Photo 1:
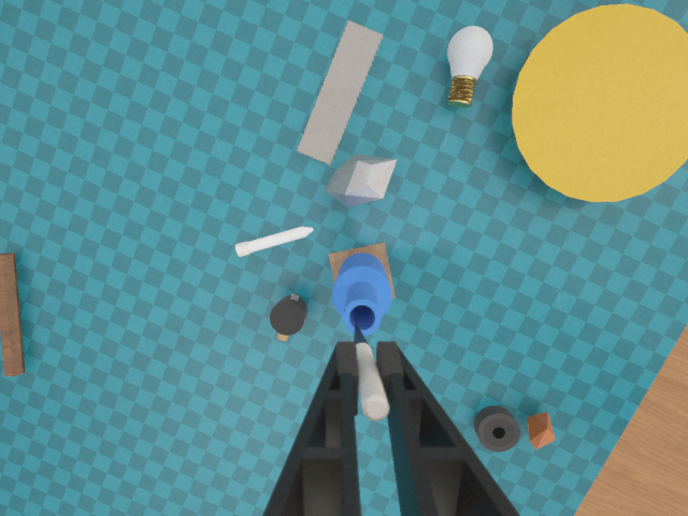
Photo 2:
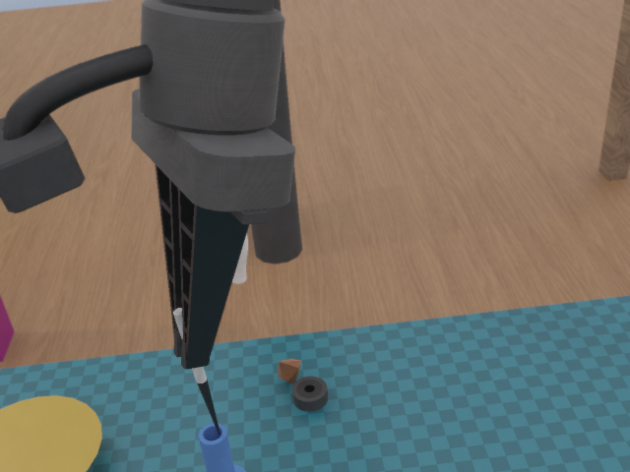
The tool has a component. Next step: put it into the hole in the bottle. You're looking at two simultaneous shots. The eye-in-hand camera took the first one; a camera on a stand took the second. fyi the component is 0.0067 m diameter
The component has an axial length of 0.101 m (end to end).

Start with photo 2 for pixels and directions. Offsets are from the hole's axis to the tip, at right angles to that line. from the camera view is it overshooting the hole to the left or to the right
to the right

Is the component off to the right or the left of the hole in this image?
The right

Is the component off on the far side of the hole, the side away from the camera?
No

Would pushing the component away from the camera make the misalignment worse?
No

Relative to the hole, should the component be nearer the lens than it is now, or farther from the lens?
Farther

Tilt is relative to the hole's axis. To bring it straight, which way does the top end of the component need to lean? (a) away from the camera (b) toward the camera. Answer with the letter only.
b

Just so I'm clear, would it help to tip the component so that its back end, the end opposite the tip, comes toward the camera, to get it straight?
Yes

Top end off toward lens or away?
away

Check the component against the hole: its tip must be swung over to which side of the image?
Left
